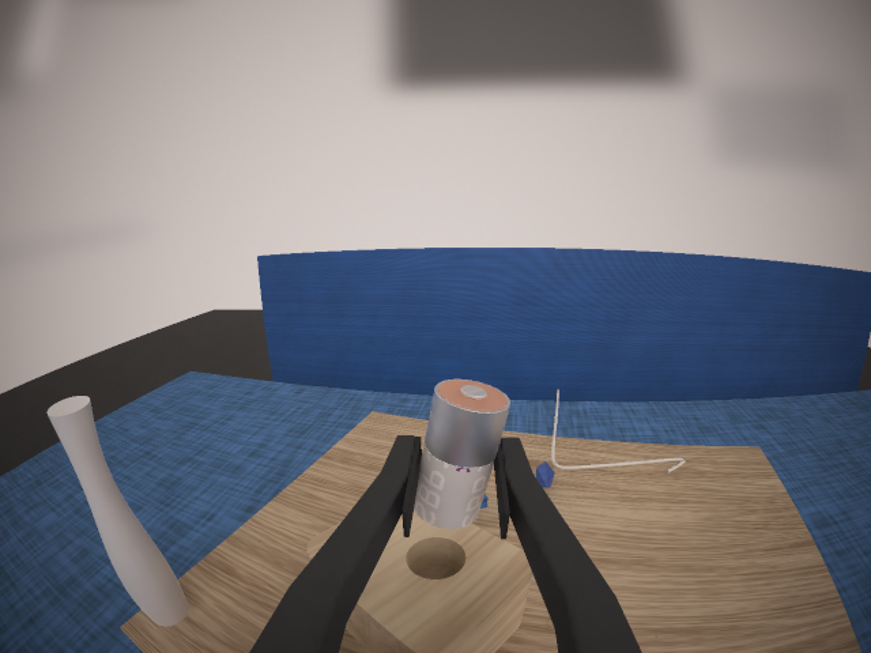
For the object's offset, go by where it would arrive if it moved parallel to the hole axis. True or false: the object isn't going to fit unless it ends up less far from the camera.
False
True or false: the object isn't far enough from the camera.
True
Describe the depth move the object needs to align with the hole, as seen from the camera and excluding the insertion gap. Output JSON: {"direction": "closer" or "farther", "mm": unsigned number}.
{"direction": "farther", "mm": 7}
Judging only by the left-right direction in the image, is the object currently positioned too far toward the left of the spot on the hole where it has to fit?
No
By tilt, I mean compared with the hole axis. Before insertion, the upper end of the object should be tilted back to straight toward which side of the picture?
Left
